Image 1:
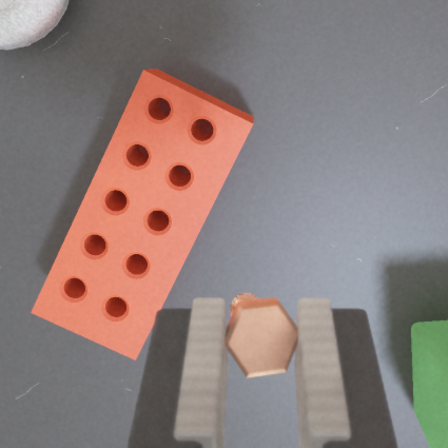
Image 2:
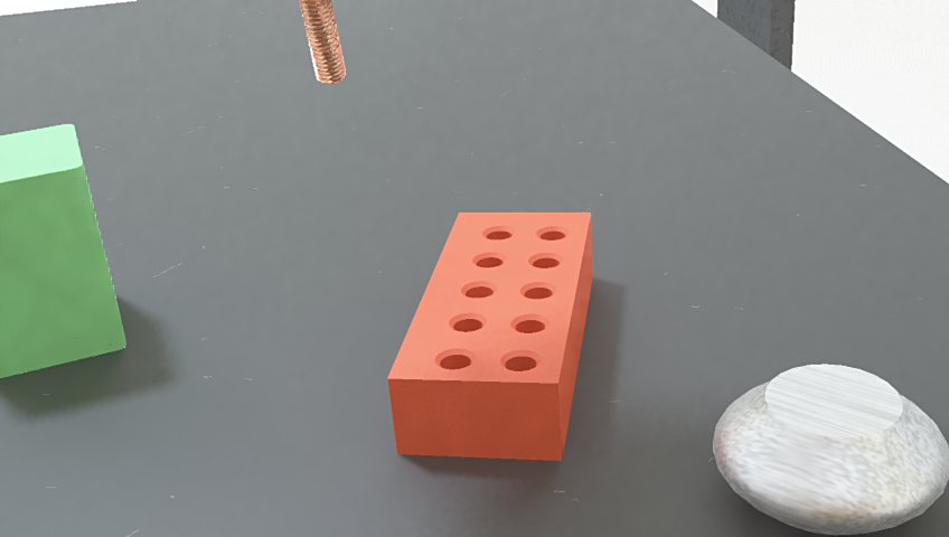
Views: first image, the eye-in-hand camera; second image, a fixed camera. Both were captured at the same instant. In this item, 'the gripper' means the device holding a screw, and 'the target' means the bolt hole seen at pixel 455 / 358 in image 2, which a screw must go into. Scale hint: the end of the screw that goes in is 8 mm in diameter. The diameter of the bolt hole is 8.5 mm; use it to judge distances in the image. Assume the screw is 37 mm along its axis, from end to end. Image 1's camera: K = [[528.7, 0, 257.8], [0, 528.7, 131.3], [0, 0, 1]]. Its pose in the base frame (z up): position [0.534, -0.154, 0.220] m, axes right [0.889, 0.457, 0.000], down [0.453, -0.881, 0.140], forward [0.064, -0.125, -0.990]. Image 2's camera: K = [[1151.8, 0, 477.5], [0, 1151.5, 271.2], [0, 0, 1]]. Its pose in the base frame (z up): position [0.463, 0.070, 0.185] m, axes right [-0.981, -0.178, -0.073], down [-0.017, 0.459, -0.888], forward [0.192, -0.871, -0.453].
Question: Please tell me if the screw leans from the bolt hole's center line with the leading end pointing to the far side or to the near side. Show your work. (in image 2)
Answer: If it were straight, the screw would be seen about 73° from end-on
It's seen about 54° from end-on
Its tail end leans 73 - 54 = 19° to the near side, so its leading end points to the far side
So: Far side
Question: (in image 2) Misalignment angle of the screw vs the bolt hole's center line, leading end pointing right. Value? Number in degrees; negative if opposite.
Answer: 3
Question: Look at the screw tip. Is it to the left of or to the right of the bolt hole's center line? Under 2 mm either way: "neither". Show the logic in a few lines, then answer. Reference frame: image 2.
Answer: Leading end at [331, 75], bolt hole at [455, 358]
Gap along the axis ≈ 72.1 mm
Pushed straight in, it lands at [363, 314]
Its miss has a component of 85.4 px left
Scale that way ≈ 3.58 px/mm
Offset = 85.4 / 3.58 = 23.9 mm
So: Left
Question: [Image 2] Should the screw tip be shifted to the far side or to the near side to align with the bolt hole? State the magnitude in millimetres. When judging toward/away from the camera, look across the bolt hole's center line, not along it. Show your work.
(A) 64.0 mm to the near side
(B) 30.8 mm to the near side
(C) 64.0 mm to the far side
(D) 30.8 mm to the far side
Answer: Leading end at [331, 75], bolt hole at [455, 358]
Gap along the axis ≈ 72.1 mm
Pushed straight in, it lands at [363, 314]
Its miss has a component of 54.6 px to the far side
Scale that way ≈ 1.77 px/mm
Offset = 54.6 / 1.77 = 30.8 mm
So: B
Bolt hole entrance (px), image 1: [201, 130]
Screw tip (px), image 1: [245, 308]
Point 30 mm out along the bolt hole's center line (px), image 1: [191, 143]
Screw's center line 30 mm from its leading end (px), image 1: [258, 331]
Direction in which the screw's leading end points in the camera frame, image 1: [-0.11, 0.18, 0.98]
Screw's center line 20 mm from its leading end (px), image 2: [317, 11]
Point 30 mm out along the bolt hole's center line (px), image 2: [445, 259]
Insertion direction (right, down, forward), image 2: [0.07, 0.89, 0.45]
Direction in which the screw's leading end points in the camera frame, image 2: [0.08, 0.68, 0.72]
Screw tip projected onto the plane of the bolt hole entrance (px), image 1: [249, 219]
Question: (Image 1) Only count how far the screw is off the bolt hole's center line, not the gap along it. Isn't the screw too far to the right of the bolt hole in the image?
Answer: Yes
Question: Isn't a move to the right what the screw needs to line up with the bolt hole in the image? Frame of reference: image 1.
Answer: No
